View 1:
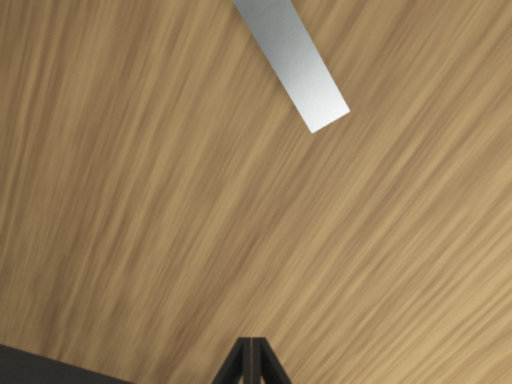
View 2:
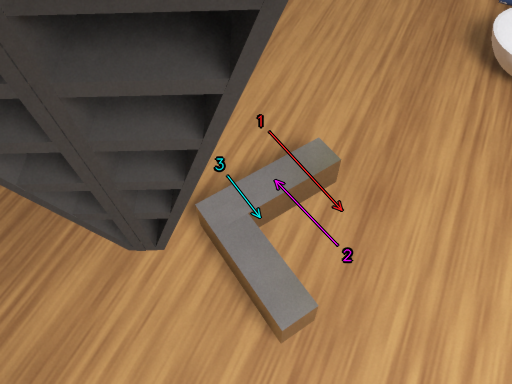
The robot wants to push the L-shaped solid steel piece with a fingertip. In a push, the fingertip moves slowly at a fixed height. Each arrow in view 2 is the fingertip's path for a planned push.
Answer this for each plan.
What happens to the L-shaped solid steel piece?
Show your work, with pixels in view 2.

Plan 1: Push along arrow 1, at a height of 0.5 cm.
Center of mass: (267, 224)
Path: (269, 131) to (341, 210)
Looking along the push, its line passes 5.0 cm left of the center of mass.
Pushing on the left turns it clockwise.
Answer: It slides, and turns clockwise by about 40° (seen from above).
